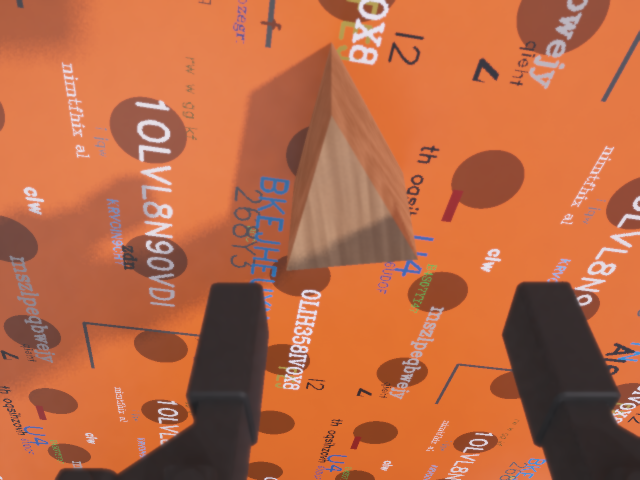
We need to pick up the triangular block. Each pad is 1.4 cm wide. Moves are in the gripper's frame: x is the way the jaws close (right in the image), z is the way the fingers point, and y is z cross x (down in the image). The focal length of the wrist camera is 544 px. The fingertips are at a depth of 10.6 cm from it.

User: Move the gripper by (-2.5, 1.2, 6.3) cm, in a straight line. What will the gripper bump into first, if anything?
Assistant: The triangular block

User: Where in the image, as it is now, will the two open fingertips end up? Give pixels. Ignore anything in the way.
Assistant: (204, 177) and (362, 176)
